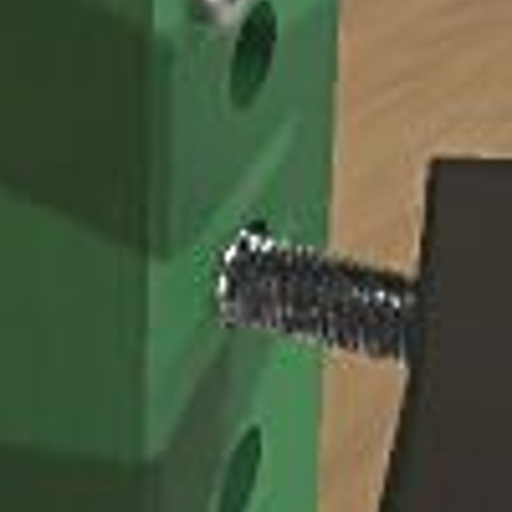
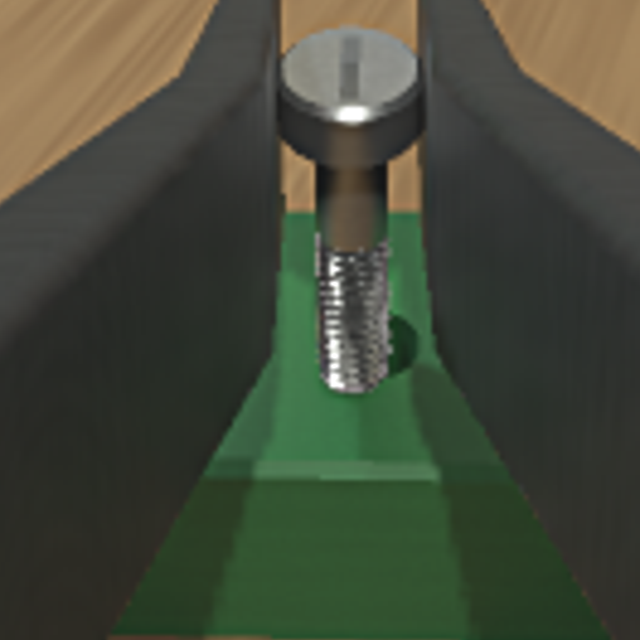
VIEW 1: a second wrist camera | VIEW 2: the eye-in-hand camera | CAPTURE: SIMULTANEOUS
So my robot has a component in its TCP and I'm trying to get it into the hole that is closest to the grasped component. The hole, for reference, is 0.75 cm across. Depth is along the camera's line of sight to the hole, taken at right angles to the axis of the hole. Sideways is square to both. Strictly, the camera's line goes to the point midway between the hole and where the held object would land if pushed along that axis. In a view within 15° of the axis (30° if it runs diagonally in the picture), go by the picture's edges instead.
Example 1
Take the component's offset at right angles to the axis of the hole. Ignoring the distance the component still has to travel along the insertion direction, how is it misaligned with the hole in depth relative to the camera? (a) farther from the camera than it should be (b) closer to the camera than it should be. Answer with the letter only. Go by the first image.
b
